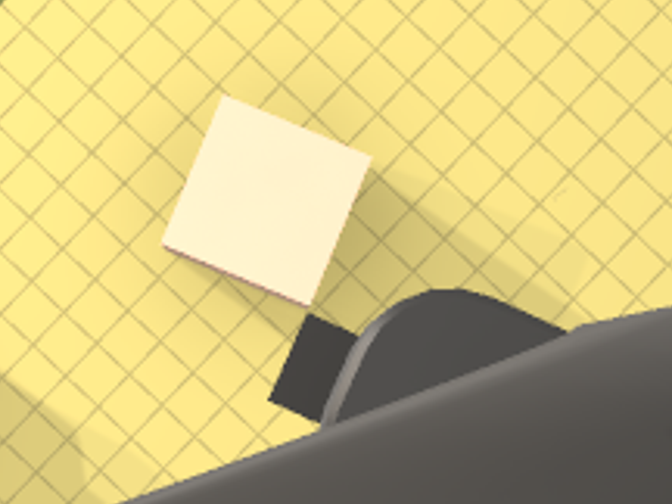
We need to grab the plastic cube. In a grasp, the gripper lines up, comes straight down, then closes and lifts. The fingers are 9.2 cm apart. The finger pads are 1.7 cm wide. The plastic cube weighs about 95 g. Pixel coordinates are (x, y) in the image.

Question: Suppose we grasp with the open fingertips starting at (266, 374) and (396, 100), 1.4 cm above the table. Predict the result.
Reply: It's held firmly, and lifts cleanly.
